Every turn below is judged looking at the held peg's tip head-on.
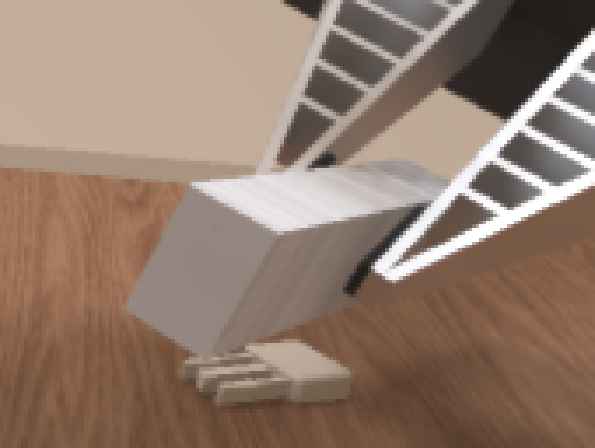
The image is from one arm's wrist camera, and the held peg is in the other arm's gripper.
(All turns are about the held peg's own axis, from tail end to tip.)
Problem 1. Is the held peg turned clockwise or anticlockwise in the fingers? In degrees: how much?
4 degrees anticlockwise
